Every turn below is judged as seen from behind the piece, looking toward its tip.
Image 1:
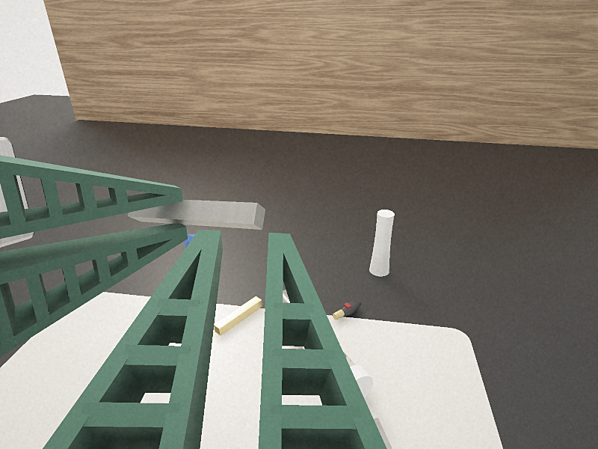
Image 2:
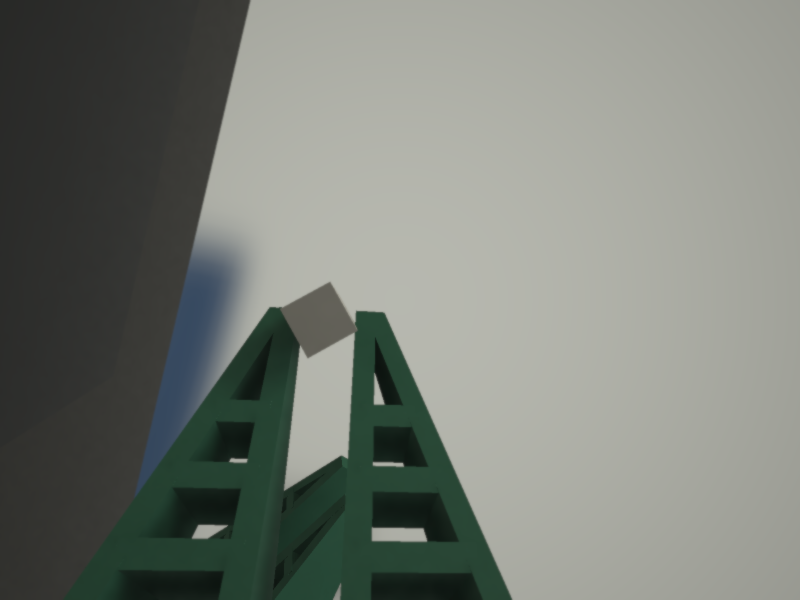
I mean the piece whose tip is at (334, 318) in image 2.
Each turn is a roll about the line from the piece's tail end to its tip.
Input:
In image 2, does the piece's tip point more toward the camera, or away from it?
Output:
away
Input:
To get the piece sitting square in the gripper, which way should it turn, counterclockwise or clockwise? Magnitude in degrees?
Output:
clockwise, 32°
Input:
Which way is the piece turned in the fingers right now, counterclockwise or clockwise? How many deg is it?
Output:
counterclockwise, 32°
